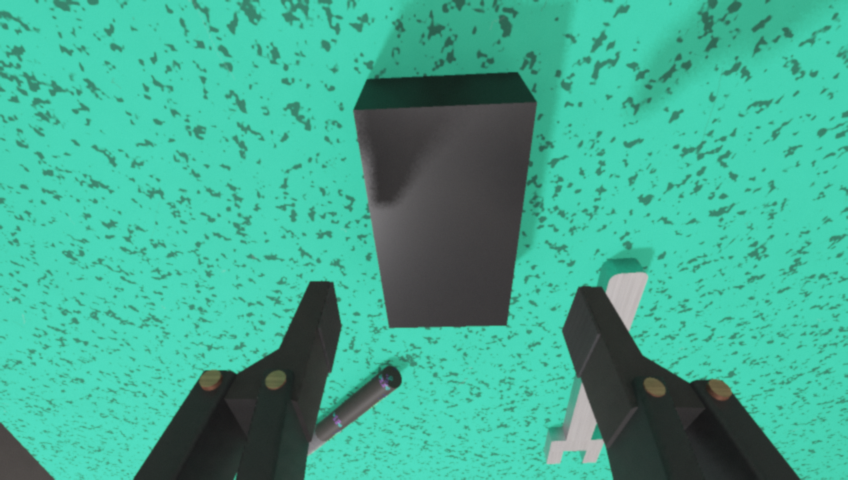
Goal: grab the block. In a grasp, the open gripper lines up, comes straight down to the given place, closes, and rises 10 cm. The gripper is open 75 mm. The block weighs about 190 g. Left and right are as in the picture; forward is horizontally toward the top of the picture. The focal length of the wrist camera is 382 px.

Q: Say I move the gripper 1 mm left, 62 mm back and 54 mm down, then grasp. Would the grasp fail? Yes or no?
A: No

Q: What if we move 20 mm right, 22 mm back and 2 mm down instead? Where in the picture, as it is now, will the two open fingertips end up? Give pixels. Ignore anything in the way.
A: [402, 343] and [609, 347]

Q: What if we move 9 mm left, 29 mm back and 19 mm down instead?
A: [335, 318] and [517, 322]
